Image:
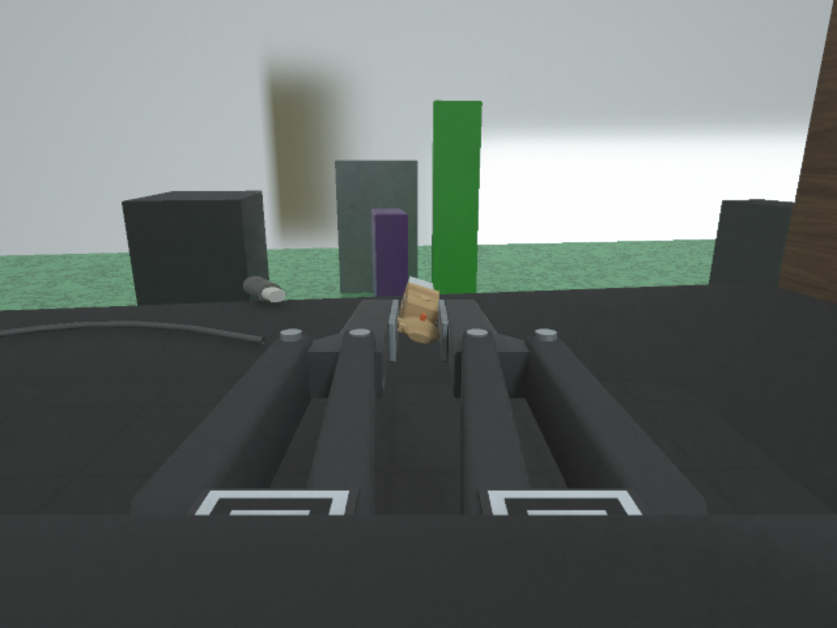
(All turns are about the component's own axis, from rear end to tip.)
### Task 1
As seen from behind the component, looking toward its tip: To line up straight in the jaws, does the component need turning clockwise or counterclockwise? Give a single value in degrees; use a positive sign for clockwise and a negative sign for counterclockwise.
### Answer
-18
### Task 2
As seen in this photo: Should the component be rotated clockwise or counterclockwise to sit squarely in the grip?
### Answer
Counterclockwise
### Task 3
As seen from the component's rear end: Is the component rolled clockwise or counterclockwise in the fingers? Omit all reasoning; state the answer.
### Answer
Clockwise
